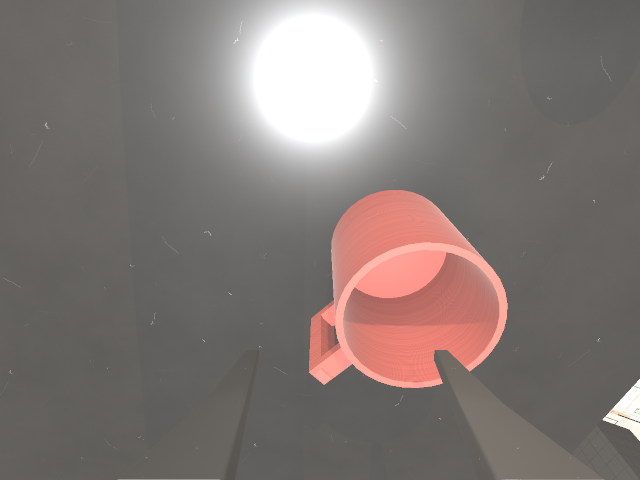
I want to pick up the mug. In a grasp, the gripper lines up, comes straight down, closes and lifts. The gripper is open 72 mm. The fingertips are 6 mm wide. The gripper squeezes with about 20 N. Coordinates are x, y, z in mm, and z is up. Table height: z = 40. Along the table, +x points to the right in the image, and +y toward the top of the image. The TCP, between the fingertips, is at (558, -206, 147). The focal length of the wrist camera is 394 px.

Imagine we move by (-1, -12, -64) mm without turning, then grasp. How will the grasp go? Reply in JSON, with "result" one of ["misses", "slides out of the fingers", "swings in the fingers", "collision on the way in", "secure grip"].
{"result": "secure grip"}
